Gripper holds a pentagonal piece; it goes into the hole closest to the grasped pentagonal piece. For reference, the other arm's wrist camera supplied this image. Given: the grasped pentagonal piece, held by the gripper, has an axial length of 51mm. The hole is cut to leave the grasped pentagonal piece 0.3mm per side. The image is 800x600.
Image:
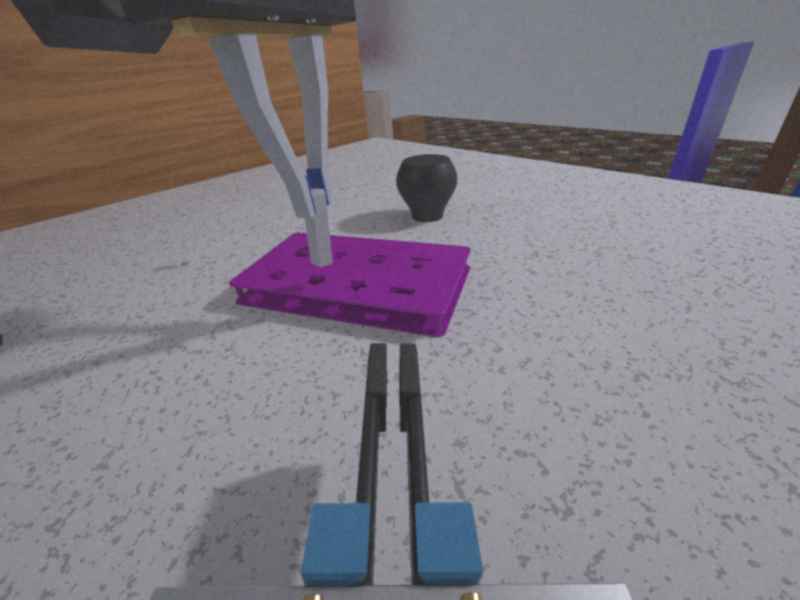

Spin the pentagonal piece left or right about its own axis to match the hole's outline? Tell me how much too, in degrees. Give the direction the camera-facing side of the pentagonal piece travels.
0 degrees
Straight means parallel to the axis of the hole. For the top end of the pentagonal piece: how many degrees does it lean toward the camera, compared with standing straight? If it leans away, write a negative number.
+5°
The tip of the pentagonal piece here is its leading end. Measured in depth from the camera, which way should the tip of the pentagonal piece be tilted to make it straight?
Toward the camera
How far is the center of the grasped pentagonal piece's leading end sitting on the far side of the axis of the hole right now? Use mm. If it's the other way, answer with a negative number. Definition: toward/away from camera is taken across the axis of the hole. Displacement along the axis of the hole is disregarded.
-9.2
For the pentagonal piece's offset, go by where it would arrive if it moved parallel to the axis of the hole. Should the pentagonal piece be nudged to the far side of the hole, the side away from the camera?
Yes
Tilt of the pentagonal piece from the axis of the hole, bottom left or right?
Left
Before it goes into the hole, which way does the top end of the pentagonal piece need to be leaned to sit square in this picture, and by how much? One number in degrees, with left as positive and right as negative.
4°
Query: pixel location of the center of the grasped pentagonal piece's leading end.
x=322, y=261
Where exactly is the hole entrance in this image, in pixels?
x=316, y=279
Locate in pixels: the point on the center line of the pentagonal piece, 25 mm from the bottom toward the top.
x=318, y=229
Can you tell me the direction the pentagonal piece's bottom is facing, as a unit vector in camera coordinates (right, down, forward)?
[-0.02, 0.79, 0.61]
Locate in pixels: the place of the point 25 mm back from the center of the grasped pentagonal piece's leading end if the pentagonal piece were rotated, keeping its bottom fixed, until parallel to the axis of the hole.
x=315, y=228
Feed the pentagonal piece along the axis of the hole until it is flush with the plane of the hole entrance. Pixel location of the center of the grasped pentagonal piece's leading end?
x=327, y=283
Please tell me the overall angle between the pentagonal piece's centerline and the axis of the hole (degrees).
6
